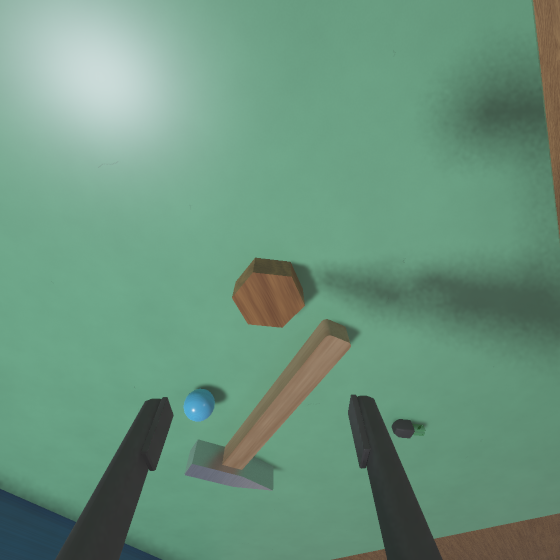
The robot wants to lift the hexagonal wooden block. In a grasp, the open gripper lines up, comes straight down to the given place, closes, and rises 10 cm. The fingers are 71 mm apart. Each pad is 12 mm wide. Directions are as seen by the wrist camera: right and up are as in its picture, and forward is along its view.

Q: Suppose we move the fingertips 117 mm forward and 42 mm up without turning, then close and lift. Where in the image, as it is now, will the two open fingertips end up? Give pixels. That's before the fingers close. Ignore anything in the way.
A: [225, 290] and [315, 289]

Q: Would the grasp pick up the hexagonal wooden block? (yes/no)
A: yes
